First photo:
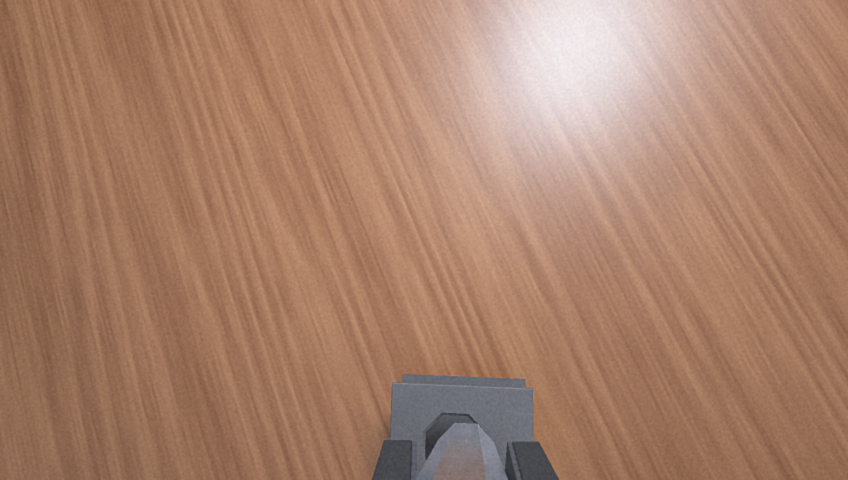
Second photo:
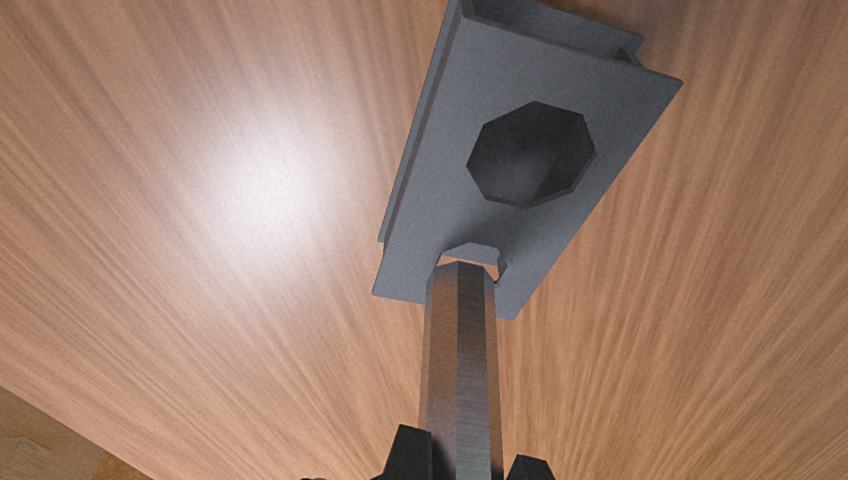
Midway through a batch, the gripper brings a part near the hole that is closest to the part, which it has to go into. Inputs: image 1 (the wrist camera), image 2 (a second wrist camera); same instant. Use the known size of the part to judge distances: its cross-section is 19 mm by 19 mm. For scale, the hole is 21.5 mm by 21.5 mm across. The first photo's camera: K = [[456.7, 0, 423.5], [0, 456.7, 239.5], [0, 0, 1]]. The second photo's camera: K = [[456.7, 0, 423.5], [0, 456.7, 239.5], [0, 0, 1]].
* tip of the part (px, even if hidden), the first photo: [465, 452]
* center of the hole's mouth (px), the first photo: [454, 447]
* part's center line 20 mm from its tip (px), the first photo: [465, 461]
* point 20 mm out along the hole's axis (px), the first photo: [451, 465]
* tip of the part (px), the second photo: [459, 277]
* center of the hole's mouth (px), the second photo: [471, 270]
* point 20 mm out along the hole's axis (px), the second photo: [475, 323]
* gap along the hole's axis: 4 mm
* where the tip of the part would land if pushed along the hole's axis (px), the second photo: [459, 267]
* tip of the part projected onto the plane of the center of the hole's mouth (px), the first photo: [466, 449]
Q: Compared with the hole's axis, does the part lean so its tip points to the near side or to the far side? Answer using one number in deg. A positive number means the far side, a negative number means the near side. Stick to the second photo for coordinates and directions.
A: -6
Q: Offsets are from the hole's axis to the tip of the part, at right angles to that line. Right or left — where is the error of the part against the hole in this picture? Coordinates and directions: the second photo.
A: Left
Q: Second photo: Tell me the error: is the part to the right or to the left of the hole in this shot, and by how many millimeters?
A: To the left, 4 millimeters
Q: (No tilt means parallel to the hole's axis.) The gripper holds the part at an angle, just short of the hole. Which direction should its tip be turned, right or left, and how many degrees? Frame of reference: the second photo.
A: Left, 3 degrees
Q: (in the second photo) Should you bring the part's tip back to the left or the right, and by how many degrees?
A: The left, 3°
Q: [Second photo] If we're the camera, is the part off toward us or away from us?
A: toward us
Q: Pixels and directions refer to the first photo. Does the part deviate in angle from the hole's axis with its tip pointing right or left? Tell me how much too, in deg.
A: 1° left
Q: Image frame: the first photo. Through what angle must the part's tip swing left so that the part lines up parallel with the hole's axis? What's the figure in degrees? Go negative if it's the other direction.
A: -1
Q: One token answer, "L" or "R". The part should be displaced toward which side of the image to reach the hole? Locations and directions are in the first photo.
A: L
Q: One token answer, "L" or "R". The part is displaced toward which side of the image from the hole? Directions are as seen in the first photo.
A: R
